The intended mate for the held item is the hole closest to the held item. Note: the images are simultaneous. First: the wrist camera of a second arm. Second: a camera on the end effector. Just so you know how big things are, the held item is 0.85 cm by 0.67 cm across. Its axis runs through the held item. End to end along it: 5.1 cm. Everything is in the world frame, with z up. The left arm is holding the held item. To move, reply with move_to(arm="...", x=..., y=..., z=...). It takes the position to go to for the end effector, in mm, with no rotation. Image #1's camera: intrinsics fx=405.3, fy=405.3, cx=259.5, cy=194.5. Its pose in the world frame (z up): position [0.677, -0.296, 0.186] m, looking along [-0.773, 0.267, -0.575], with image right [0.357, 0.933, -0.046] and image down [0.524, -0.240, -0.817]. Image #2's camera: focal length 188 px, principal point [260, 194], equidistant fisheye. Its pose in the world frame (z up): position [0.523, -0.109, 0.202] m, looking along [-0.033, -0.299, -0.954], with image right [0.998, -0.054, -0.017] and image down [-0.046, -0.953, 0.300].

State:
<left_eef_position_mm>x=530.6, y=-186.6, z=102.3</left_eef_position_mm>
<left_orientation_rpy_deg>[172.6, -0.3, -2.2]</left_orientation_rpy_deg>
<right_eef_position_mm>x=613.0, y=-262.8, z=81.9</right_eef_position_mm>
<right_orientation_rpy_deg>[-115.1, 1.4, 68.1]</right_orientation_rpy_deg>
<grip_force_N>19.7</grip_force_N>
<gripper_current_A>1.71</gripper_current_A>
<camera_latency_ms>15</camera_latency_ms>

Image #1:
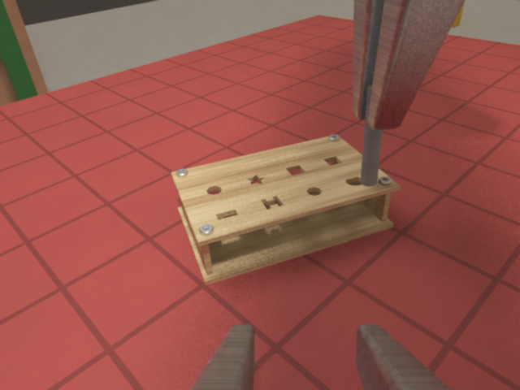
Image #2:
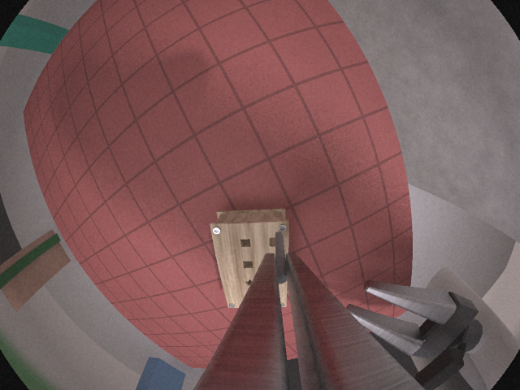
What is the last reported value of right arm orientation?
[-115.1, 1.4, 68.1]
